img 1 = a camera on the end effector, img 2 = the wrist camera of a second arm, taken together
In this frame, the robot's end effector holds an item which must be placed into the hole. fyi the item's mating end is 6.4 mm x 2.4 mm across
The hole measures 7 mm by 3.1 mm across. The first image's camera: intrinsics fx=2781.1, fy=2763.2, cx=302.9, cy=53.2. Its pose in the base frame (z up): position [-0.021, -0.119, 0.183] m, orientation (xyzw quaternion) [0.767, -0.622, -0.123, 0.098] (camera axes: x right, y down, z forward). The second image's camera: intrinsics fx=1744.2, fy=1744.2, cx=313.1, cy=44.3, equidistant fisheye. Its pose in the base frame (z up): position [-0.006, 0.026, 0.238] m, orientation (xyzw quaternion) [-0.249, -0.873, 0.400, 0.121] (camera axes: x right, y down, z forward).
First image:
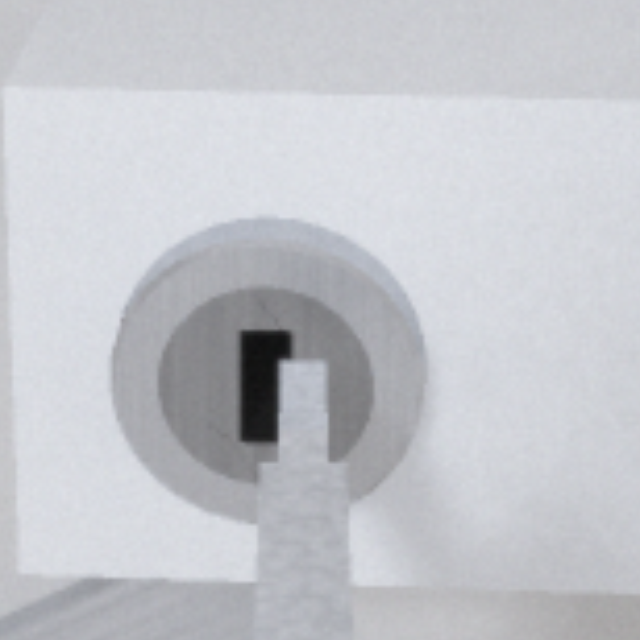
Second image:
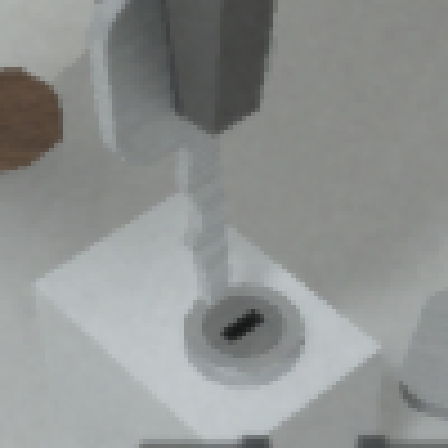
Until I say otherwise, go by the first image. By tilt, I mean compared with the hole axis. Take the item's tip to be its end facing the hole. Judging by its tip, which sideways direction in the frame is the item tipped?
Left

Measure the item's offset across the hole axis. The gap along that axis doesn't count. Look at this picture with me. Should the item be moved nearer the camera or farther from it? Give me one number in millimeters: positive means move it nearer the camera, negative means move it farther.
-4.3 mm

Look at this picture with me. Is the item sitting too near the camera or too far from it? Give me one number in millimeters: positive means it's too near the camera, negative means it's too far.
+4.3 mm
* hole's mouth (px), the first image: [265, 387]
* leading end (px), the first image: [303, 377]
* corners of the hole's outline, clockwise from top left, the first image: [238, 329], [292, 331], [293, 443], [238, 442]
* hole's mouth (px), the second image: [243, 326]
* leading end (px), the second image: [210, 297]
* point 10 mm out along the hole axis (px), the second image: [242, 281]
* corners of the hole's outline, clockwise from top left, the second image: [218, 332], [253, 308], [267, 319], [232, 344]
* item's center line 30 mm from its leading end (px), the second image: [194, 141]
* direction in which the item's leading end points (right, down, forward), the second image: [0.03, 0.79, 0.61]
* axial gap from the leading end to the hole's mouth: 7.3 mm
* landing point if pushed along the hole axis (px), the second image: [211, 329]
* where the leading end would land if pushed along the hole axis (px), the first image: [312, 324]

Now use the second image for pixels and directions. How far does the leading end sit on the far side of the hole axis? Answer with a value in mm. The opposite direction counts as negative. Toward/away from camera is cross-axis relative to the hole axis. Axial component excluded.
-0.5

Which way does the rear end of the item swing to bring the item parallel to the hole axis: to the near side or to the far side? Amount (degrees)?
near side, 3.1°

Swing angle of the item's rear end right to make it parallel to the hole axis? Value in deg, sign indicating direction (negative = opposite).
2.3

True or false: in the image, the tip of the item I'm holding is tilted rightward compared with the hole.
True
